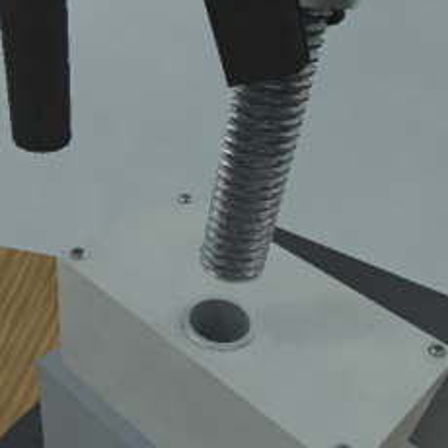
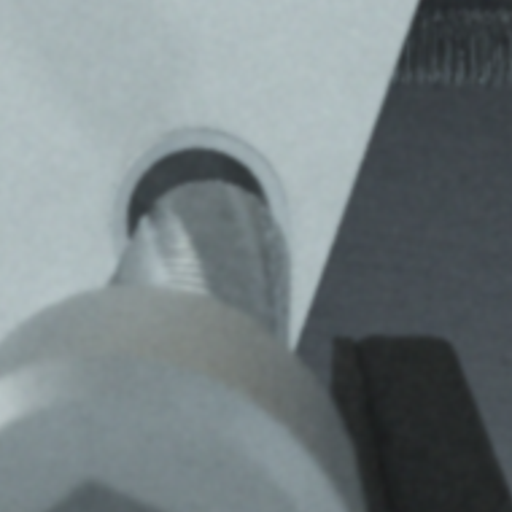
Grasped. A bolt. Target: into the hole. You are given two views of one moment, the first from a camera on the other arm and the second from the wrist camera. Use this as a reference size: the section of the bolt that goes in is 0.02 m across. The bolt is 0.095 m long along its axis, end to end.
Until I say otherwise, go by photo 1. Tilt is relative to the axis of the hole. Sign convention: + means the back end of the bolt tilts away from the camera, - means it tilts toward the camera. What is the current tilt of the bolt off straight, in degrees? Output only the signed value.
+7
